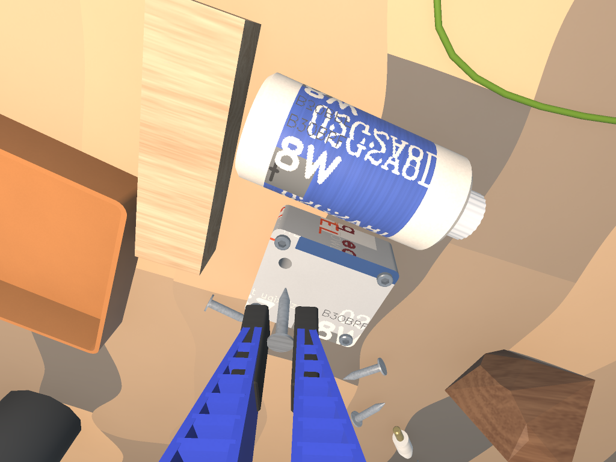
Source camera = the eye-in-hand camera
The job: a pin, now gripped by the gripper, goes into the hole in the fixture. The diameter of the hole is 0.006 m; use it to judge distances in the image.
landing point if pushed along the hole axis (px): (287, 279)
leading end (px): (285, 288)
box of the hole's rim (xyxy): [278, 257, 291, 268]
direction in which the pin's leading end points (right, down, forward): [0.02, -0.58, 0.81]
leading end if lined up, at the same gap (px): (282, 272)
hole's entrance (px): (285, 263)
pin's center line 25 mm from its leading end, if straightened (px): (275, 332)
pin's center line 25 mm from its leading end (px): (281, 337)
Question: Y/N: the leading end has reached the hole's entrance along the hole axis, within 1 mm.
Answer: no
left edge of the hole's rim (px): (278, 261)
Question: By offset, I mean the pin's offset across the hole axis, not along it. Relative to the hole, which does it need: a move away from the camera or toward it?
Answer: toward
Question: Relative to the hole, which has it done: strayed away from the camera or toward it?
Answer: away
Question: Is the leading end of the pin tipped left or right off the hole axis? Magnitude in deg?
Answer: left, 6 deg
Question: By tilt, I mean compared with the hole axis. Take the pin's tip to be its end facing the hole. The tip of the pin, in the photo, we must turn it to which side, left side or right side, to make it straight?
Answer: right
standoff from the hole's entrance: 6.3 mm
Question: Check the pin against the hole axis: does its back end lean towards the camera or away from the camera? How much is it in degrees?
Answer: away, 5 deg
